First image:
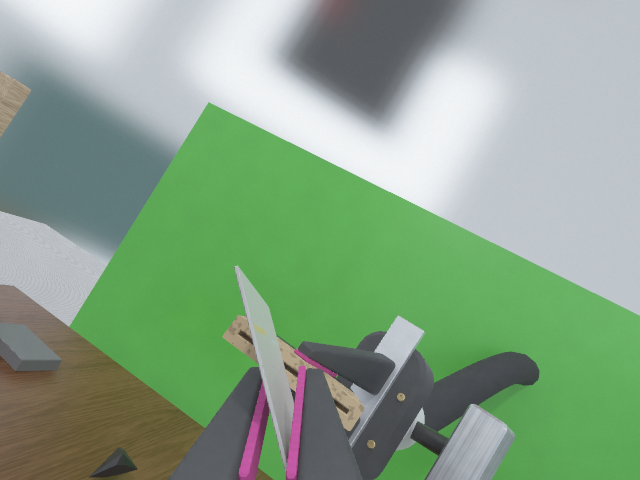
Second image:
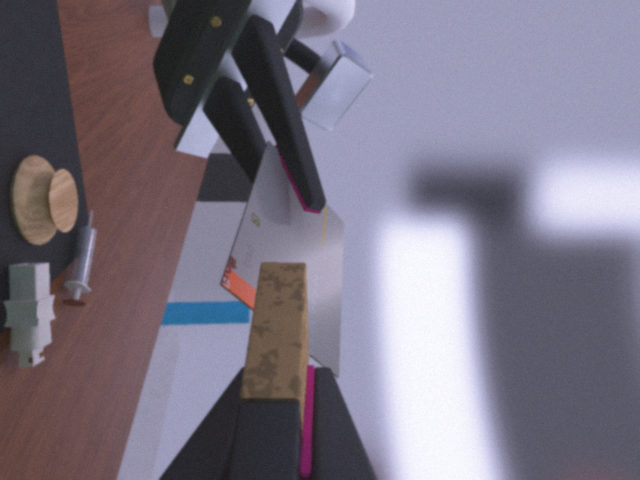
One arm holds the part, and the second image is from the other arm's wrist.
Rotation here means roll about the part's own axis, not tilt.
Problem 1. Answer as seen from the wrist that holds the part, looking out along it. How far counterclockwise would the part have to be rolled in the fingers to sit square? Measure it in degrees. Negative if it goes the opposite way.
-18

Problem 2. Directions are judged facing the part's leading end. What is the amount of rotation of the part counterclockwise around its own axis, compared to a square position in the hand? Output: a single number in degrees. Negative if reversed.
-18

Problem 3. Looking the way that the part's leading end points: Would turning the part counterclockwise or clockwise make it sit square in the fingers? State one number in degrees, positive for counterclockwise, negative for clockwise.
-18
